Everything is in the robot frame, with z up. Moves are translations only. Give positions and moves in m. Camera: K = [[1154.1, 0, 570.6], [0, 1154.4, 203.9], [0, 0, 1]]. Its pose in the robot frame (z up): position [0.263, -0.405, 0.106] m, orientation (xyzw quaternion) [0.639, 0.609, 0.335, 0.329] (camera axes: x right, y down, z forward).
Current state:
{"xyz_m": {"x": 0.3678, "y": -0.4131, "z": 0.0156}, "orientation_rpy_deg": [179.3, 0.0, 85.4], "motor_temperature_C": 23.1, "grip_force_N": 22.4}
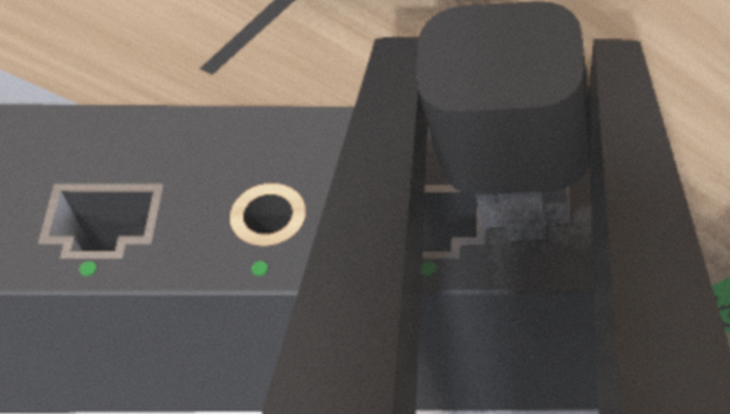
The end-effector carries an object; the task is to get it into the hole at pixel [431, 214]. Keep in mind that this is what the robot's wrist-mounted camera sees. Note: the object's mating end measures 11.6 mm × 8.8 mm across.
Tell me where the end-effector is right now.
{"x": 0.3678, "y": -0.4131, "z": 0.0156}
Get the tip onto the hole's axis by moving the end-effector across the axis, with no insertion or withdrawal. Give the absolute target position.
{"x": 0.3668, "y": -0.4261, "z": 0.0158}
